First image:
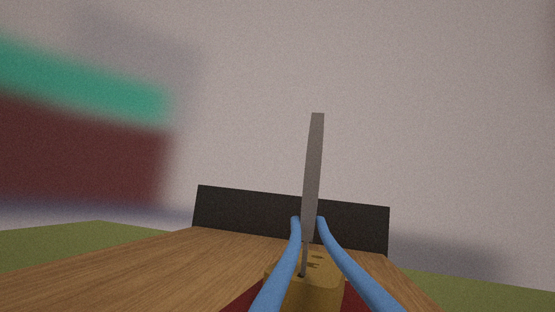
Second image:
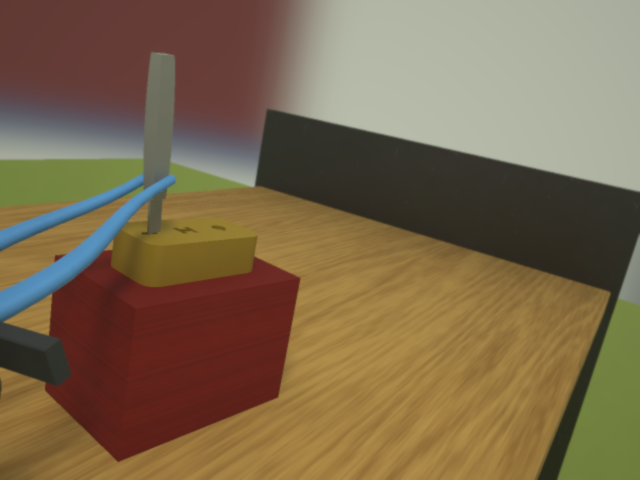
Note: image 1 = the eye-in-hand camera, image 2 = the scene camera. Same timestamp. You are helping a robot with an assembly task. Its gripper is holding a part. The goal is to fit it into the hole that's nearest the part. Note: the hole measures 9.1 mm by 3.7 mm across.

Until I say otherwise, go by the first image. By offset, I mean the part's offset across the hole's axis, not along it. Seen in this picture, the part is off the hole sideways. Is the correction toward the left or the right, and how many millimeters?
Toward the left, 0.9 mm
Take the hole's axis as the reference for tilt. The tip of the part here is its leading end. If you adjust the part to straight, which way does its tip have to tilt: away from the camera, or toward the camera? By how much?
Toward the camera, 4.7 degrees
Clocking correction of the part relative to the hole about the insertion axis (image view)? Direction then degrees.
CW 9.0 deg
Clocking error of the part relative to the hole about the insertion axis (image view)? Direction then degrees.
CCW 9.0 deg
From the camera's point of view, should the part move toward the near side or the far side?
Toward the near side.
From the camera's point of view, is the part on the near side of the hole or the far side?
The far side.
